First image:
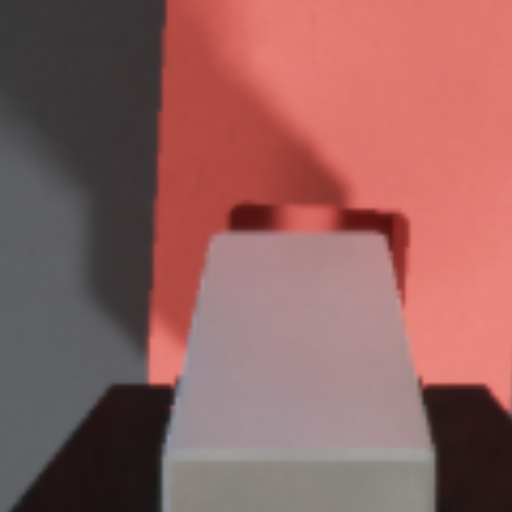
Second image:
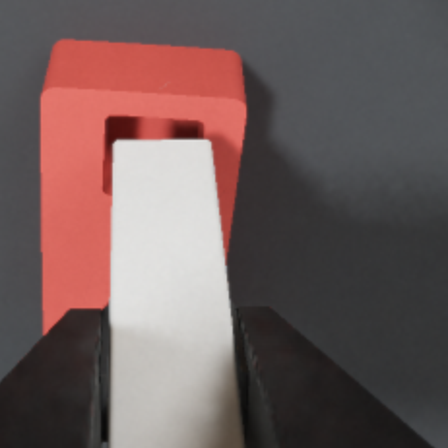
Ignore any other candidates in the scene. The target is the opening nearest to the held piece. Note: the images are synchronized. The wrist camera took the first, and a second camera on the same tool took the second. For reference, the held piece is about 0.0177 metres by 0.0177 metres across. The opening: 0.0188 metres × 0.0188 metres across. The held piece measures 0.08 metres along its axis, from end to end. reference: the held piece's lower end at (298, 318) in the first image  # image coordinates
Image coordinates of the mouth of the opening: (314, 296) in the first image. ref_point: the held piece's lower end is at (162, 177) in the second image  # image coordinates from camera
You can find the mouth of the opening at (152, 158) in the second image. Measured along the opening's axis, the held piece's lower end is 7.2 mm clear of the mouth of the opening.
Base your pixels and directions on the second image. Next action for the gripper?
Tilt the held piece's back end 3° left, pivoting on its leading end. Turn it 3° clockwise, as seen from its back end. Shift the held piece 2.0 mm left and 0.8 mm to the far side. Then slide it straight in.
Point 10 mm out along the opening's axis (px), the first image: (320, 317)
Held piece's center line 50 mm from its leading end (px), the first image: (298, 455)
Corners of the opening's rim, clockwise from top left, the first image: (229, 202), (411, 211), (398, 387), (219, 379)
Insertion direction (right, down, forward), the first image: [-0.05, -0.27, 0.96]
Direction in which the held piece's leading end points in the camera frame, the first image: [0.00, -0.26, 0.96]
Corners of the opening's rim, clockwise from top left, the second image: (104, 114), (205, 120), (196, 201), (102, 195)
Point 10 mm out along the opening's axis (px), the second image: (150, 189)
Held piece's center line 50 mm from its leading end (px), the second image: (170, 377)
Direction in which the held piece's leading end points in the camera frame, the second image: [-0.01, -0.63, 0.77]
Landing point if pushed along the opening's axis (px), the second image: (162, 155)
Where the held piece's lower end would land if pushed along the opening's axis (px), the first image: (295, 303)
